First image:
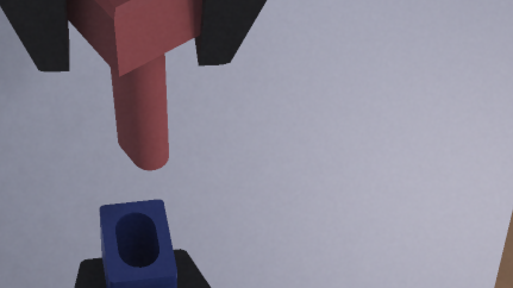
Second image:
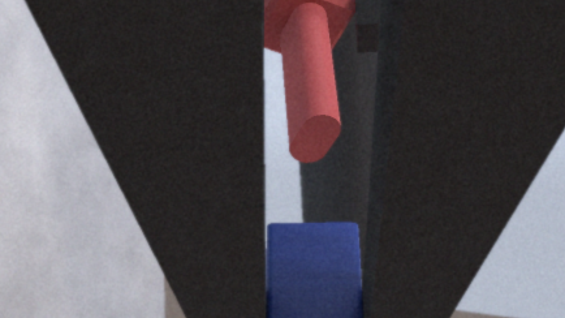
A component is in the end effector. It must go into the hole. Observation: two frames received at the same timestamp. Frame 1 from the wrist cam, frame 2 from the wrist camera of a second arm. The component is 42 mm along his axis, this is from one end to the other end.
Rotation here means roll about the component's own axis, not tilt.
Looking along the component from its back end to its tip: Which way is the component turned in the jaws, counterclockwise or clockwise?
counterclockwise
